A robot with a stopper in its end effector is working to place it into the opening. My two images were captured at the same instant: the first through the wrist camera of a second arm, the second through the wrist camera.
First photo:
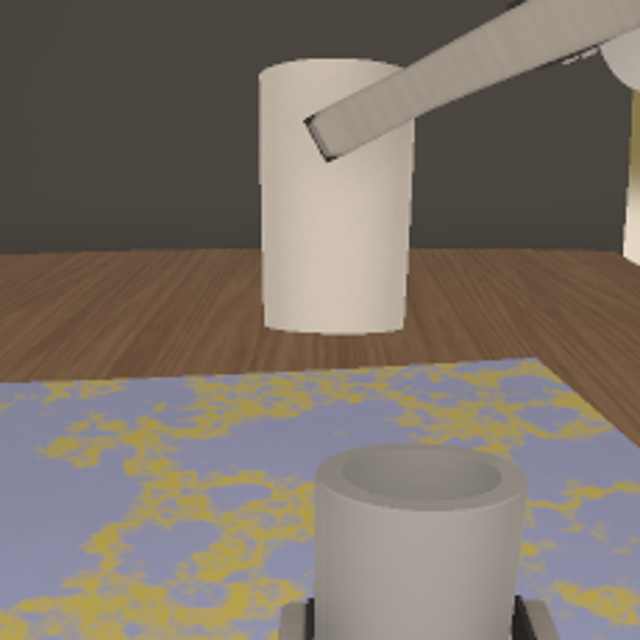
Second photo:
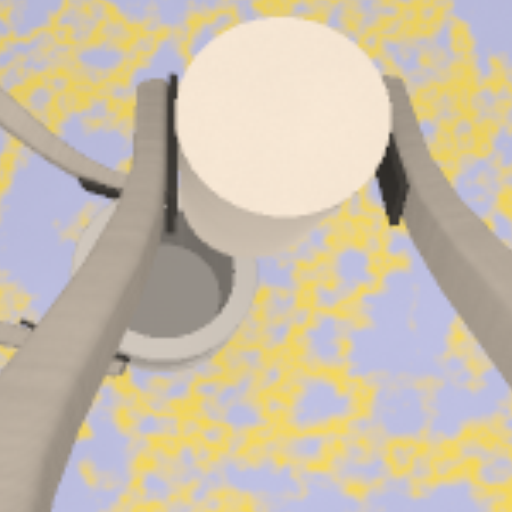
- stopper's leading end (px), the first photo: (333, 324)
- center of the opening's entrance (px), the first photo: (422, 472)
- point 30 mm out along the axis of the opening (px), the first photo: (429, 292)
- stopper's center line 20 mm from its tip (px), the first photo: (335, 209)
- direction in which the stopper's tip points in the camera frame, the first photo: [-0.02, 0.99, 0.11]
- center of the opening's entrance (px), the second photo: (164, 272)
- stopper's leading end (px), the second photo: (251, 191)
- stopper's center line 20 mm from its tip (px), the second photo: (264, 161)
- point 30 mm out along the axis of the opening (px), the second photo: (165, 247)
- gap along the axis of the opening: 23 mm
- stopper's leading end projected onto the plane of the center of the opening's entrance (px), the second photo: (239, 217)
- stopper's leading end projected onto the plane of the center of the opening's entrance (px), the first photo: (331, 453)

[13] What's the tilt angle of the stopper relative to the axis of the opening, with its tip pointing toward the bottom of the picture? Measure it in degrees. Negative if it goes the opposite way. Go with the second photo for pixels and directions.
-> 0

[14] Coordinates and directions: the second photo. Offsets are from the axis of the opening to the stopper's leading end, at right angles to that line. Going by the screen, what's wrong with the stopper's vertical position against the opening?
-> It's high
